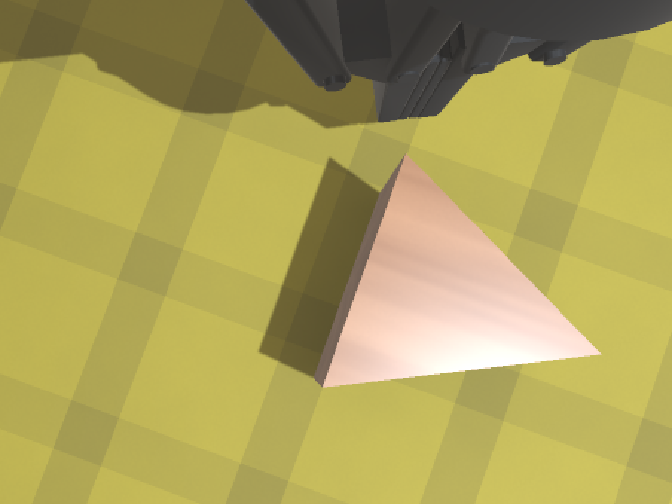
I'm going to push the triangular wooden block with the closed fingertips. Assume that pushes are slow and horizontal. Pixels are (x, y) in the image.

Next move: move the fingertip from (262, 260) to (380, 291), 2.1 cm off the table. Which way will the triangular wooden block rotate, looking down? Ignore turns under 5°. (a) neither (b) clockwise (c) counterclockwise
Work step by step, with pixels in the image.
In the image, it goes mostly right.
The center of mass is at (423, 302).
The push's line passes through the center of mass.
Pushing right, through the center of mass, slides it with almost no turn.
Answer: a
